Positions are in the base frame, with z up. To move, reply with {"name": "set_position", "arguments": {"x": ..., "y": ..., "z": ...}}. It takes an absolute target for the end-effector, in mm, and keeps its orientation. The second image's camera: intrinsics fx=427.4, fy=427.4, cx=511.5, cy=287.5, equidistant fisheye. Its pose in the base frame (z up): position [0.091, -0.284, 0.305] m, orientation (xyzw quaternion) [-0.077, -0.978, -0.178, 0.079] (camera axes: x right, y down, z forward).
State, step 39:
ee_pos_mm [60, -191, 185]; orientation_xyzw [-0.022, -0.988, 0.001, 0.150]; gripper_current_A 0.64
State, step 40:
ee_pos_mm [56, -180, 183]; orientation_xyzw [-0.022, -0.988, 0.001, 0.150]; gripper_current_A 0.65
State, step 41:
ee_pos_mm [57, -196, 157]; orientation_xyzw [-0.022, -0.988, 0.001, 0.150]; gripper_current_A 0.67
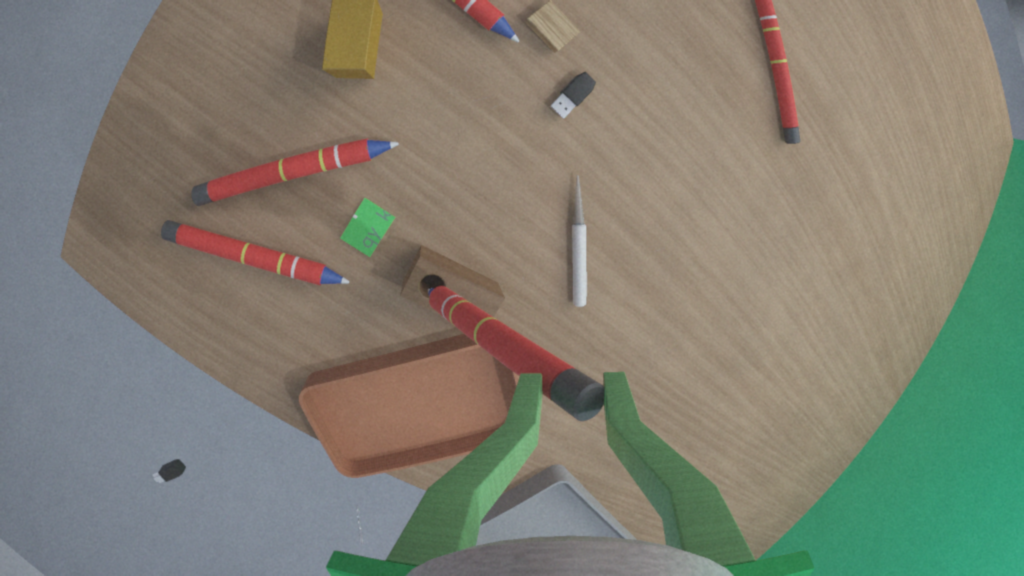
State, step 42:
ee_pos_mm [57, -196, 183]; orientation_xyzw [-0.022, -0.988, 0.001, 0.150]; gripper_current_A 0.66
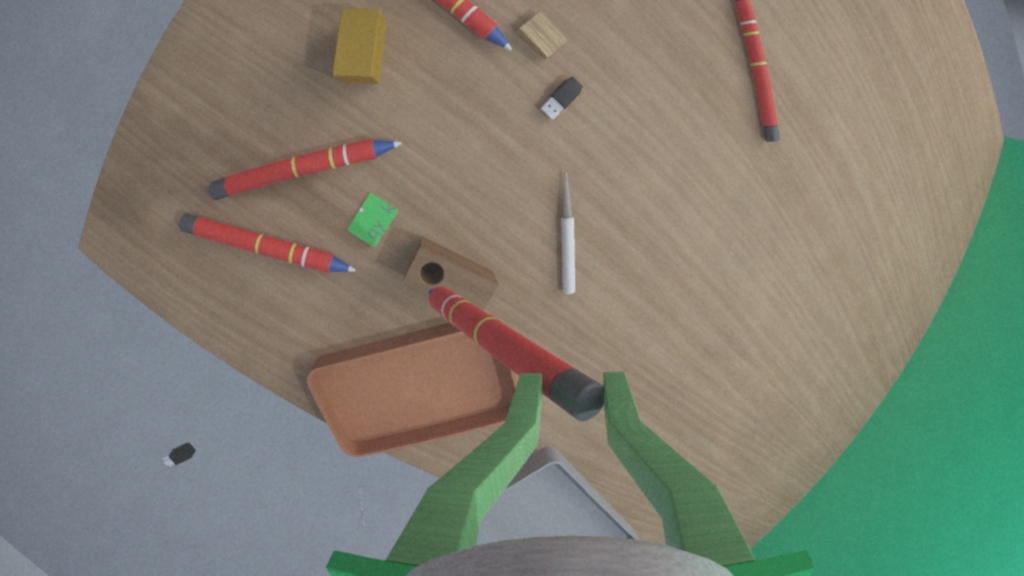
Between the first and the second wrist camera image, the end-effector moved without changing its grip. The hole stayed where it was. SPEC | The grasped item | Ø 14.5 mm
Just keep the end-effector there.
{"name": "set_position", "arguments": {"x": 57, "y": -196, "z": 183}}
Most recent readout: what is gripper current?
0.66 A
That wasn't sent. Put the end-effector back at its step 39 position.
{"name": "set_position", "arguments": {"x": 60, "y": -191, "z": 185}}
